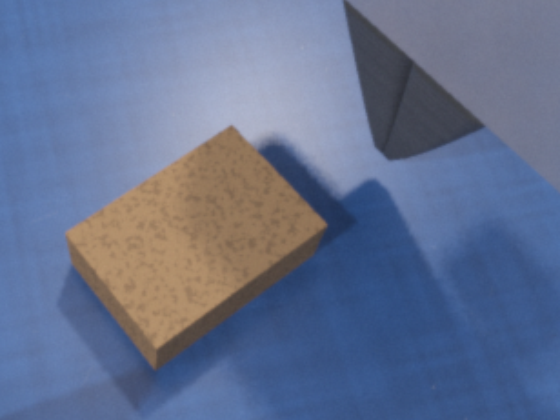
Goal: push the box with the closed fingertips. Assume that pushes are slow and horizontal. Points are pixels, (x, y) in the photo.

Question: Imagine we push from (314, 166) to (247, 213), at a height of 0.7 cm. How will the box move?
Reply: It slides along with almost no turn.
